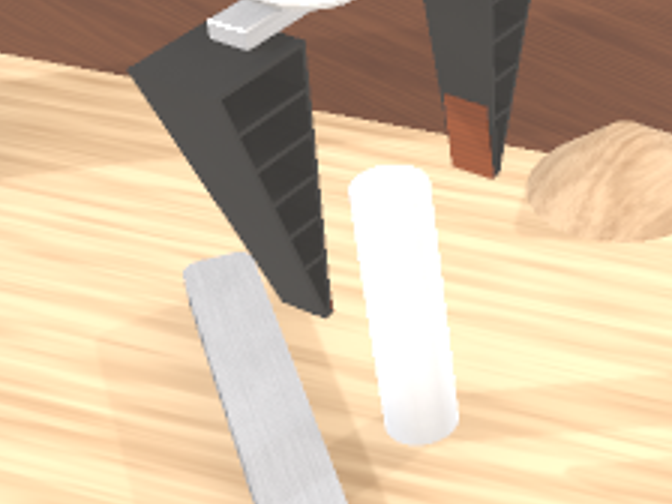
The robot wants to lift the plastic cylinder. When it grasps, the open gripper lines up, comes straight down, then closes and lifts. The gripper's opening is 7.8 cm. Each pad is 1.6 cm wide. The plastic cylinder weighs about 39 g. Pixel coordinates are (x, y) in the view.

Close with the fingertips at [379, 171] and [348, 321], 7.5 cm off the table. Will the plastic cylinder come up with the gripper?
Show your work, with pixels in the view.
Way in: clear.
The fingers overlap it by 1.9 cm from their tips.
Width at the pads: 2.3 cm
Once gripped, the pads press on it about 5° from head-on.
Weight: about 39 g
Center of mass: [406, 309], 0.8 cm horizontally from the middle of where it's gripped
The pads can hold that.
Answer: Yes
